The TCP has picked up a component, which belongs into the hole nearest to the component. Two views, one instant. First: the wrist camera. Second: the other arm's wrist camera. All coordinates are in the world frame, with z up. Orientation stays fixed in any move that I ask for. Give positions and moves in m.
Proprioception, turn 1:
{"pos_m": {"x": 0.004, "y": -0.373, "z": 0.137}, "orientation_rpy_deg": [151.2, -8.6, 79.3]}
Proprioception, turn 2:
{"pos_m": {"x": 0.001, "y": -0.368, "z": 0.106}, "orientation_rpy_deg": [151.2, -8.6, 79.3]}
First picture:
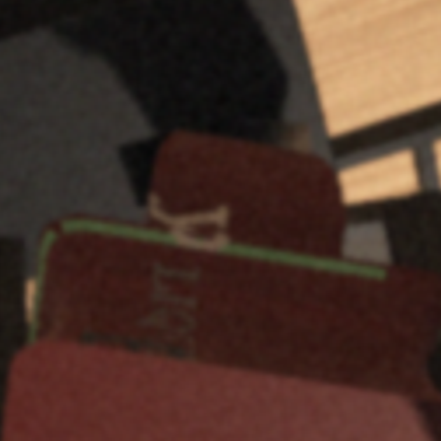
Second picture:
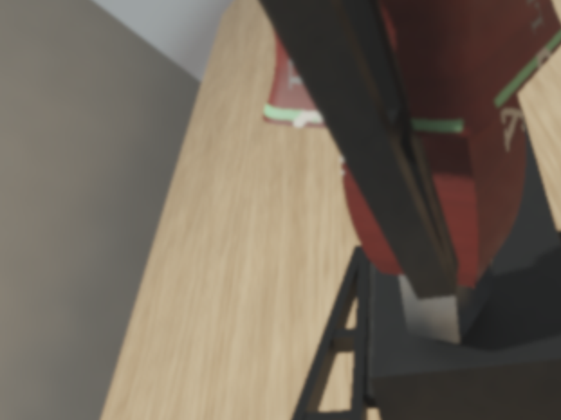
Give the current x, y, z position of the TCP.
{"x": 0.001, "y": -0.368, "z": 0.106}
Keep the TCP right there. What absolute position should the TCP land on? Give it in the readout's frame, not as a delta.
{"x": 0.001, "y": -0.368, "z": 0.106}
